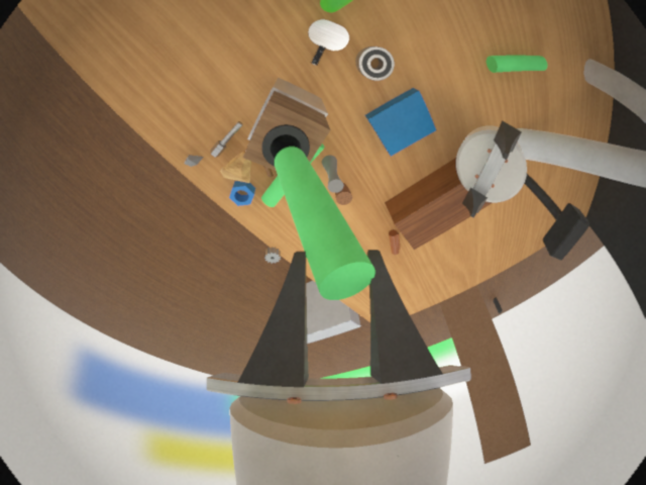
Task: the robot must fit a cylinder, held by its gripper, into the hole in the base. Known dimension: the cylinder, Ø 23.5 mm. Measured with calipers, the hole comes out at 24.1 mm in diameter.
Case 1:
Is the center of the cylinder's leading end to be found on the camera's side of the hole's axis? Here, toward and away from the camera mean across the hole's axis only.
No
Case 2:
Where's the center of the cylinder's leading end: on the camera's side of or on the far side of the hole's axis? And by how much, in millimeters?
4.1 mm to the far side
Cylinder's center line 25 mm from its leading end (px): (297, 177)
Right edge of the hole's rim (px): (301, 149)
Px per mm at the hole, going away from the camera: 1.2
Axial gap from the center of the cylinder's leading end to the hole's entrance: 13.9 mm
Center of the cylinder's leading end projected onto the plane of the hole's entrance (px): (290, 153)
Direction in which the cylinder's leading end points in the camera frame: [-0.30, -0.67, 0.68]
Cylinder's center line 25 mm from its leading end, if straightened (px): (289, 179)
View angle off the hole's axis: 25 degrees
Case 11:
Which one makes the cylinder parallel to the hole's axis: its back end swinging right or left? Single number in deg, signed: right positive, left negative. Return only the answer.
-12
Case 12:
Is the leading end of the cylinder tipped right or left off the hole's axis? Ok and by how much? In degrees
12 degrees left
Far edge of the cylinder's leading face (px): (289, 175)
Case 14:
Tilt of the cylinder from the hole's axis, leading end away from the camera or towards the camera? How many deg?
4 degrees away
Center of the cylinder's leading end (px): (290, 161)
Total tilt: 12 degrees
